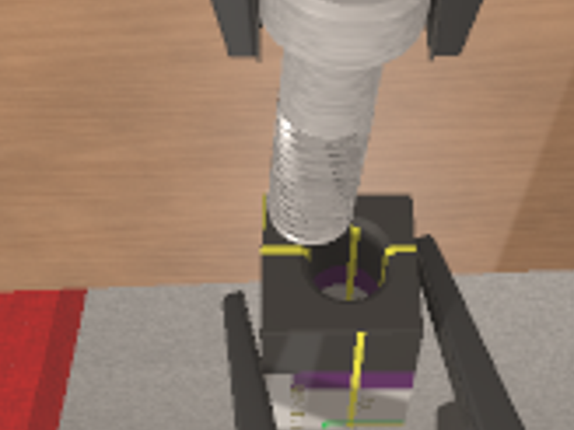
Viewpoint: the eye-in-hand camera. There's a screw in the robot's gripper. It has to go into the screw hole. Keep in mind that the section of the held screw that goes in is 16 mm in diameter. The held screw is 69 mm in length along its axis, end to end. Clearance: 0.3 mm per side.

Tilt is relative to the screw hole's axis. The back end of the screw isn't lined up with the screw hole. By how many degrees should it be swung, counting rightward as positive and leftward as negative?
-3°
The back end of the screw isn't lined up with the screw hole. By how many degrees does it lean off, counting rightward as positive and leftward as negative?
+3°
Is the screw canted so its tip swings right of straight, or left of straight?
Left
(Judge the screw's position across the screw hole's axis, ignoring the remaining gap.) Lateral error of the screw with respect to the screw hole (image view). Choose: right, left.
Left
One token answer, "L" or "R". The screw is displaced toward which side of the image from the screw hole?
L
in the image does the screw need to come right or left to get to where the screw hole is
right
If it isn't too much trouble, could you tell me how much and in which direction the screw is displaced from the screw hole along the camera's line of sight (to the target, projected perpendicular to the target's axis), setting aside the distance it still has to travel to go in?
5.6 mm toward the camera
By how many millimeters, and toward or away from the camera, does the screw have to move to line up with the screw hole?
5.6 mm away from the camera.
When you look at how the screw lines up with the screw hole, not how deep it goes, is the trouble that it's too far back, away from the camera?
No
